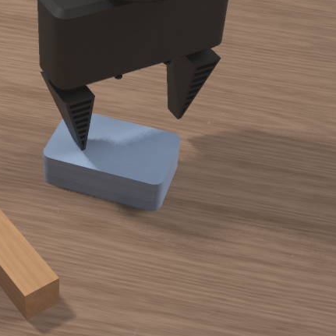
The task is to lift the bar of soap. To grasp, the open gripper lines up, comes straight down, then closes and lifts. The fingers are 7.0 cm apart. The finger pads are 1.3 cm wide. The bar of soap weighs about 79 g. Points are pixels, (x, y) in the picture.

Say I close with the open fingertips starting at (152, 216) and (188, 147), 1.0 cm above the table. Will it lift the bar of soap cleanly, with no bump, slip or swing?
Yes
